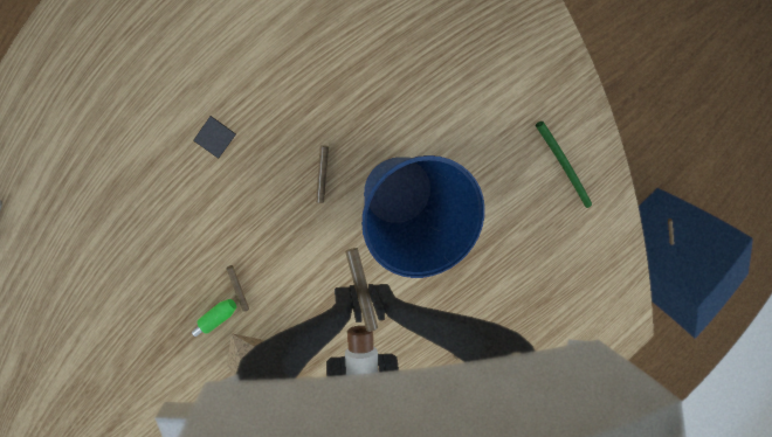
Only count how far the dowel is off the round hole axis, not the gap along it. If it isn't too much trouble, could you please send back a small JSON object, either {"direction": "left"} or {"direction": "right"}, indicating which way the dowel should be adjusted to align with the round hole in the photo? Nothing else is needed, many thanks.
{"direction": "left"}
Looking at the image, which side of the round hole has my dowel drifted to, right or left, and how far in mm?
Right, 5 mm
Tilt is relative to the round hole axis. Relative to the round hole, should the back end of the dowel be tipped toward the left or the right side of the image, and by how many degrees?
Toward the right side, 11.4 degrees
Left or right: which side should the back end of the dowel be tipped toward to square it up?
Right
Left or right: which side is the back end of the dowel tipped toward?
Left
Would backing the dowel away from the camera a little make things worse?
No
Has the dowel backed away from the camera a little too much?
No
